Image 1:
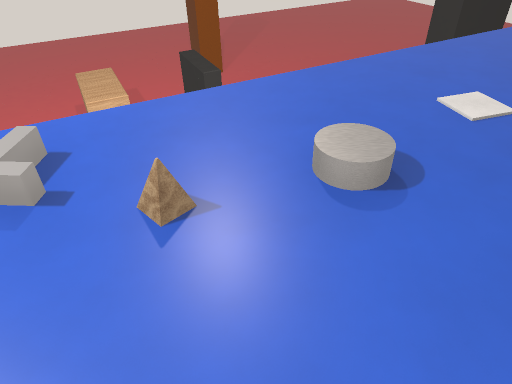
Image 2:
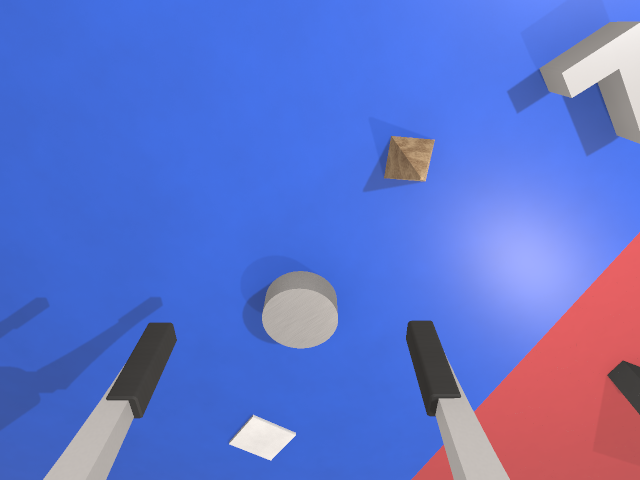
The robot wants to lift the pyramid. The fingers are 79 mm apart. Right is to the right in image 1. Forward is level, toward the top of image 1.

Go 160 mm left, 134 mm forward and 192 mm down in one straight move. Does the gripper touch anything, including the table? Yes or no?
No
